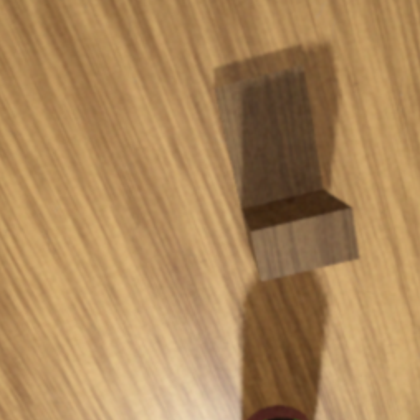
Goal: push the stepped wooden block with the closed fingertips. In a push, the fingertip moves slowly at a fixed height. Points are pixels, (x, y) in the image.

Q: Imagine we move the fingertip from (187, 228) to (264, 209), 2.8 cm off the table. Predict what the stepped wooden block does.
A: It slides along with almost no turn.
